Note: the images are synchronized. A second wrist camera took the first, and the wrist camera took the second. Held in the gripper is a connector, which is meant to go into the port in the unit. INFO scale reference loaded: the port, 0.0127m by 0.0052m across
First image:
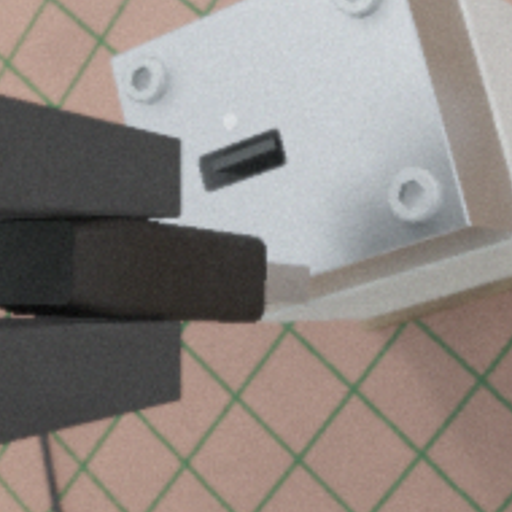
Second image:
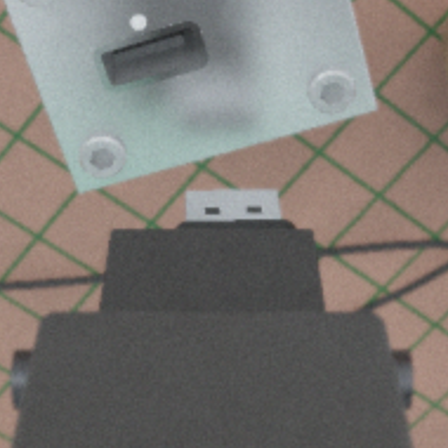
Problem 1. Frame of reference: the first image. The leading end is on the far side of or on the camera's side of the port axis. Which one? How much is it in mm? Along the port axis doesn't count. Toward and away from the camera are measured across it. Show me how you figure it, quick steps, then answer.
The first image: leading end at (265, 284), port at (241, 160)
The second image: leading end at (231, 204), port at (150, 57)
Let g be the gap along the axis, d the offset away from the first image's camera, and s the offset downward in the first image
s ≈ 14.8 mm
In the first image it looks -5.2 mm out along the axis: 0.49 g + 0.87 d - 0.07 s = -5.2
In the second image it looks 9.7 mm across the axis (right is positive): -0.99 d - 0.12 s = 9.7
Solving: g = 12.1 mm, d = -11.6 mm
Answer: Camera's side, 11.6 mm

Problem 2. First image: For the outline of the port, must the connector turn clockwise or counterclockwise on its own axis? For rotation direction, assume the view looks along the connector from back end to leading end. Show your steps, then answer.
Across its leading end, its midline runs from (264, 303) to (265, 265)
Matched to the port, that would run from (269, 302) to (261, 265)
So it's rolled about 16° clockwise
Answer: Counterclockwise

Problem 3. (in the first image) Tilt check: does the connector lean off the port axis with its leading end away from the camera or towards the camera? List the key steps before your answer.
If it were straight, the connector would be seen about 28° from end-on
It's seen about 30° from end-on
Its back end leans 30 - 28 = 2° away from the camera, so its leading end points towards the camera
Answer: Towards

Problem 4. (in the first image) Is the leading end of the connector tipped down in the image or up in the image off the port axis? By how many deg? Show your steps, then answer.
Leading end at (265, 284)
30 mm back along its center line: (113, 270)
If it were straight, that would be at (122, 281)
The difference has a component of 9.7 px up in the image
At about 10.07 px/mm, that's 9.7 / 10.07 = 1.0 mm
Its back end leans asin(1.0 / 30) = 2° that way, so its leading end points down in the image
Answer: Down, 2 degrees

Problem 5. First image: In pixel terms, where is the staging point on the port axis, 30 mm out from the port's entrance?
(109, 138)

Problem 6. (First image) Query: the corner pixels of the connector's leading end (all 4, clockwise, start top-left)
(222, 265), (310, 265), (309, 304), (221, 302)

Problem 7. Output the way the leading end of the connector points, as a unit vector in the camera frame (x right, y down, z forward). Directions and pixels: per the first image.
[0.61, 0.05, 0.79]

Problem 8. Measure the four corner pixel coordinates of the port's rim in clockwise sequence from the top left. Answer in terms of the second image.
(99, 53), (191, 27), (202, 61), (111, 87)

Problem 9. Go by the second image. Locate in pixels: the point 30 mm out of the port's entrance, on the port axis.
(155, 165)

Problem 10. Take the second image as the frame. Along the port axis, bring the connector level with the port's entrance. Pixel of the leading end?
(224, 160)

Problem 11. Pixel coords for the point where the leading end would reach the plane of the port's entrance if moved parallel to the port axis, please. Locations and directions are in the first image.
(310, 285)

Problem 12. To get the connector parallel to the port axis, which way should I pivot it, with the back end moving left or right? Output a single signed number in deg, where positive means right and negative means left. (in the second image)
2

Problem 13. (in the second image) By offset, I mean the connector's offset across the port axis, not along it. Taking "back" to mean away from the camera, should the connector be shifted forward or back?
forward

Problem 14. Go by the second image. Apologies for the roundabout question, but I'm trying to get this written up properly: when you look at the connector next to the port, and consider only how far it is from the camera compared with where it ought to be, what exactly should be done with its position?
Move it closer to the camera

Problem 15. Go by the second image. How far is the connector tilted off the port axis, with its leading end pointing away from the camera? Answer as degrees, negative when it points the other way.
2
